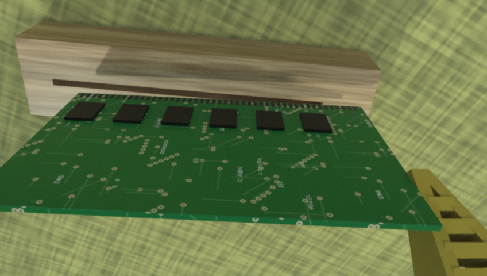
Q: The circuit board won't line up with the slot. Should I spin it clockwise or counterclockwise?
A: Spin it 3° clockwise.
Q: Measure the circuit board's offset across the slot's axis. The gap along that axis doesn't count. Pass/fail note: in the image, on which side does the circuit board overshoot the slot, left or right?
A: Right
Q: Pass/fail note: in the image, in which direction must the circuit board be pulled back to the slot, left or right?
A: Left
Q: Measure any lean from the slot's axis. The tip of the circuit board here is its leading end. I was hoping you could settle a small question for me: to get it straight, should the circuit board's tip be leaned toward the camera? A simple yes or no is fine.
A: Yes
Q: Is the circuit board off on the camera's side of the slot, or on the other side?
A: the camera's side
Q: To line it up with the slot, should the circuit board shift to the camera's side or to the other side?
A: the other side
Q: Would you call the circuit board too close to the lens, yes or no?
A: Yes
